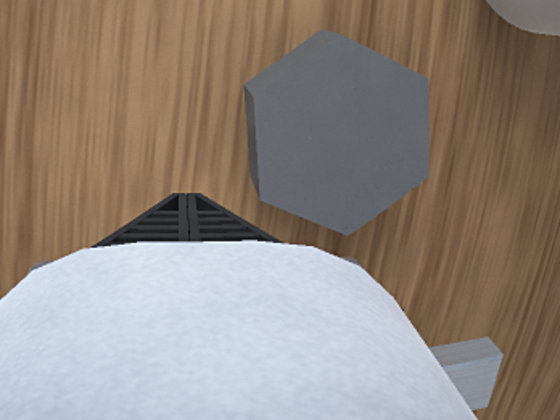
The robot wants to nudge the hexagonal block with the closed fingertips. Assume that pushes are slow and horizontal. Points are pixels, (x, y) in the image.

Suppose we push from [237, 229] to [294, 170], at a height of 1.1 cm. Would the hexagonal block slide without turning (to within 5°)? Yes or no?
Yes
